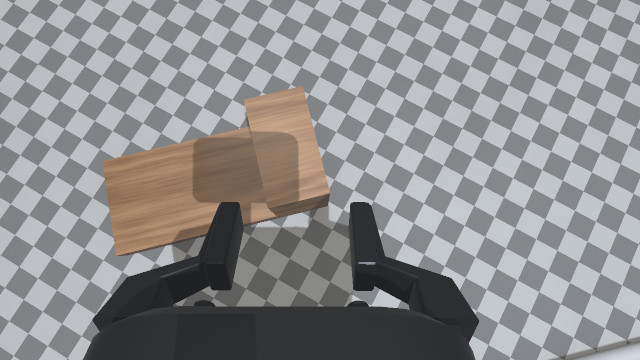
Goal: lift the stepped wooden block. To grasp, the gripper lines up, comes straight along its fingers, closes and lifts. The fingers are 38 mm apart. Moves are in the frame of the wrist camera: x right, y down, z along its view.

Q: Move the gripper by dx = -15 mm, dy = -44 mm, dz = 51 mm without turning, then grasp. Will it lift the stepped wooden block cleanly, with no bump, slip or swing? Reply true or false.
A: false

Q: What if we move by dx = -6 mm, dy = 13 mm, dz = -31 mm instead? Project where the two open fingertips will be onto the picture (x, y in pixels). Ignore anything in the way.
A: [199, 274] and [337, 274]
